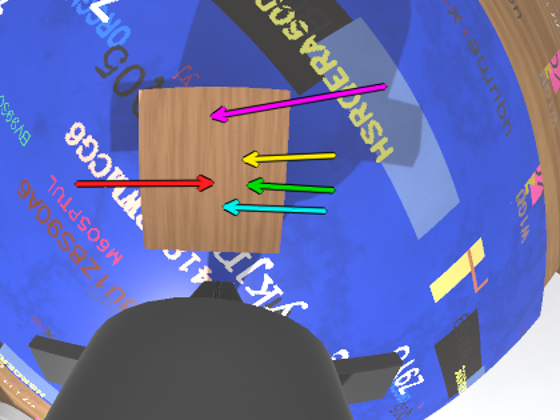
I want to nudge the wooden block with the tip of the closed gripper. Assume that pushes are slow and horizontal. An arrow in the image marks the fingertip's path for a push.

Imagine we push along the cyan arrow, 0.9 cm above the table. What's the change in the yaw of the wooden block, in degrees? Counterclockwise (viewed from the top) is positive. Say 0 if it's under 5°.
-25
